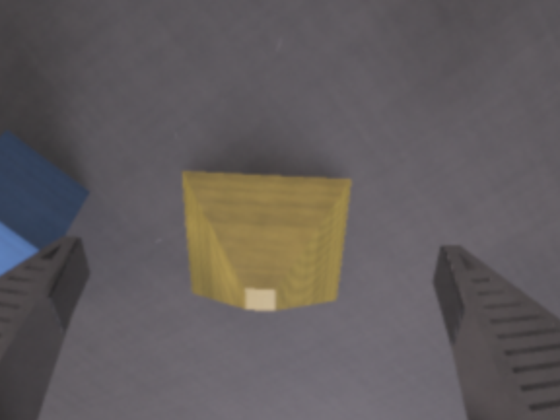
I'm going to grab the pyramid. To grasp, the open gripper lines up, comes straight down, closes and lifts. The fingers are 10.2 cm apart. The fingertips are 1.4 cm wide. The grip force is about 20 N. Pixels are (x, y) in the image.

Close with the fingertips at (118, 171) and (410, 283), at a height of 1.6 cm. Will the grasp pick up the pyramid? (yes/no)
no
